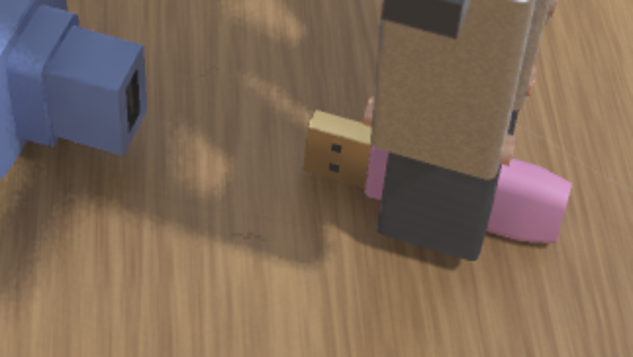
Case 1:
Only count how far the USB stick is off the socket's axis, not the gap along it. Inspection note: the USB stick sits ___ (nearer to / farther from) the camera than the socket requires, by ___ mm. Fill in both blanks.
Farther from, 12.1 mm
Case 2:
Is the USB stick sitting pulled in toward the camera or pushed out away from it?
Pushed out away from the camera, 12.1 mm.
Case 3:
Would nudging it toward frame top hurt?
Yes
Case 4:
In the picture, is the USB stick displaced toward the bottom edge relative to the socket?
No
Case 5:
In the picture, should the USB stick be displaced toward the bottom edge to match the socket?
Yes
